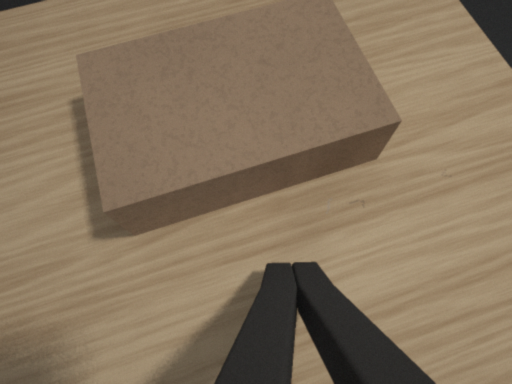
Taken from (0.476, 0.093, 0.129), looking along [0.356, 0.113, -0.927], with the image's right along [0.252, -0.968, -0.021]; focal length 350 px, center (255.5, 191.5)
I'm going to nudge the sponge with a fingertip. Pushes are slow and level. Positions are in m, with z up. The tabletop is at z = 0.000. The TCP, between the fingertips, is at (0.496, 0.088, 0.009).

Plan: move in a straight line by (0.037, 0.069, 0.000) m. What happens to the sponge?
It slides, and turns clockwise by about 35° (seen from above).

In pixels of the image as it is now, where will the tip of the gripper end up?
(142, 140)
